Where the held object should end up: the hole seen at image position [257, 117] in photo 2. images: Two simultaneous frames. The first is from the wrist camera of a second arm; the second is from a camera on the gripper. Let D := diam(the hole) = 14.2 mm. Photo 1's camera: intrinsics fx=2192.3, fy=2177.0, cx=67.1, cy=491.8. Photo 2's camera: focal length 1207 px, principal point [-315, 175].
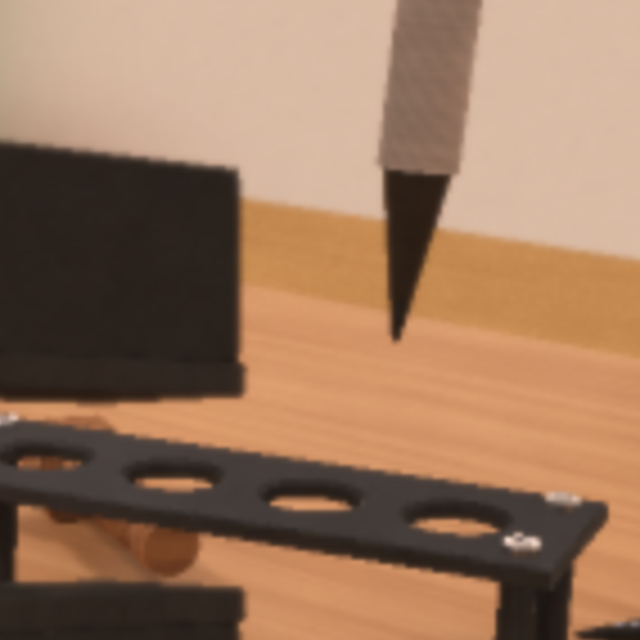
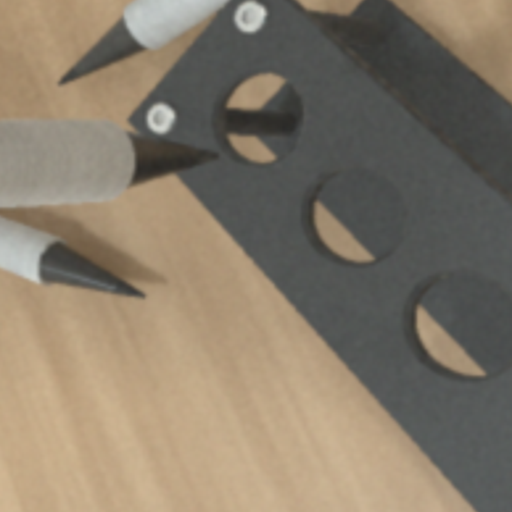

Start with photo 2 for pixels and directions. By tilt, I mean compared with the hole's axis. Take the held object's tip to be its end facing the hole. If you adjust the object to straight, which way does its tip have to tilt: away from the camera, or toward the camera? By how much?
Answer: Away from the camera, 5 degrees
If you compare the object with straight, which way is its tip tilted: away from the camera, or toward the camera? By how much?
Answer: Toward the camera, 5 degrees
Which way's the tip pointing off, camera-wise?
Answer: Toward the camera.
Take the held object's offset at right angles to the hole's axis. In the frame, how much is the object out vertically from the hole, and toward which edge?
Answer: 6 mm, toward the bottom edge
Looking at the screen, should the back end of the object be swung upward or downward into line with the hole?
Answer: upward
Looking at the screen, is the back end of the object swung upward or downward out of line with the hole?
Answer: downward
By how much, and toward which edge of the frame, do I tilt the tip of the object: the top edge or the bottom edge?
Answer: 2° toward the bottom edge
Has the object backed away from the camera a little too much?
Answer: No
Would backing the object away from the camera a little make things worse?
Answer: No
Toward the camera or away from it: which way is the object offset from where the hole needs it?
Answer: Toward
